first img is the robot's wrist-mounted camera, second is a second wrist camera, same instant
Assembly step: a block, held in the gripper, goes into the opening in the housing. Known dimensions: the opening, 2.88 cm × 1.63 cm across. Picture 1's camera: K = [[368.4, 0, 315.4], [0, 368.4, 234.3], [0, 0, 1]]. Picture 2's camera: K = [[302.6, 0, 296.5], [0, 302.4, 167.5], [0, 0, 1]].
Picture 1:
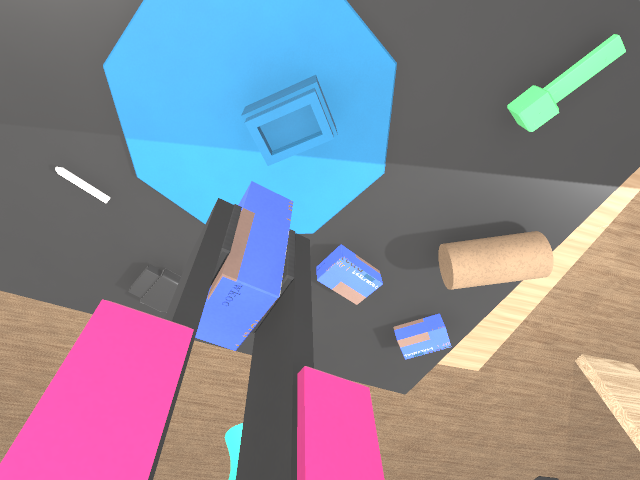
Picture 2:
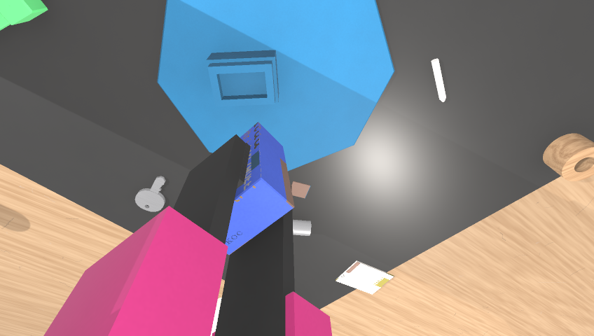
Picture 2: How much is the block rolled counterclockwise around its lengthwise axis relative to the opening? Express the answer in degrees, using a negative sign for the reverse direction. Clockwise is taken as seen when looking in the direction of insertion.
+37

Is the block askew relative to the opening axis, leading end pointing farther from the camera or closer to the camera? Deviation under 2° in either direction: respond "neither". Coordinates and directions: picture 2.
Farther

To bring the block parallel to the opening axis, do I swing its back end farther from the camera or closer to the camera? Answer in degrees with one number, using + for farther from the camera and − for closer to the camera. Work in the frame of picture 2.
+5

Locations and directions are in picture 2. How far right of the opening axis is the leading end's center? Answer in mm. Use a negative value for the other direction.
+10

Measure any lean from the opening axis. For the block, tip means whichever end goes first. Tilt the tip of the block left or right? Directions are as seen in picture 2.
Right
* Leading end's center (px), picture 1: [255, 219]
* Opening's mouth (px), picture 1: [290, 130]
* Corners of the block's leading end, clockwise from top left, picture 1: [251, 180], [293, 200], [258, 253], [220, 237]
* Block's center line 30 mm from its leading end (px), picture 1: [237, 288]
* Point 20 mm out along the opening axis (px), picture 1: [289, 145]
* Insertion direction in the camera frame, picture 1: [-0.03, -0.57, 0.82]
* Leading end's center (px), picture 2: [245, 154]
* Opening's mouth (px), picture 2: [242, 86]
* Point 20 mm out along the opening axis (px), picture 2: [238, 98]
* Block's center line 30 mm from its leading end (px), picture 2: [244, 200]
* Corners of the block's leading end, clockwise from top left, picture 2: [208, 163], [258, 121], [282, 146], [234, 184]
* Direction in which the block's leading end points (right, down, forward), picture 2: [-0.13, -0.51, 0.85]
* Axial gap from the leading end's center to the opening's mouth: 78 mm
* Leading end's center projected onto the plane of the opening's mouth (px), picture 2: [259, 87]
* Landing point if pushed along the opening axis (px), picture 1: [271, 136]

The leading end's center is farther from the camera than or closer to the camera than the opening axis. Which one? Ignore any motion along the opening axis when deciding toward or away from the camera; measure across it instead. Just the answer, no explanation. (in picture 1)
Farther

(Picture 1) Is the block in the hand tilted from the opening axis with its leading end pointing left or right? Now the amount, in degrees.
Right, 3°

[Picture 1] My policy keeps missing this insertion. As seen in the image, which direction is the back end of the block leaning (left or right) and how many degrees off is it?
Left, 3 degrees
